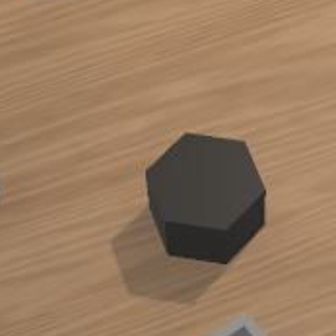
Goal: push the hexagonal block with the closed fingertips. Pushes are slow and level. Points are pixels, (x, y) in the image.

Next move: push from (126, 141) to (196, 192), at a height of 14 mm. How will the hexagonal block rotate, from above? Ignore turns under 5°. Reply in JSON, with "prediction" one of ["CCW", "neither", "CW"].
{"prediction": "neither"}
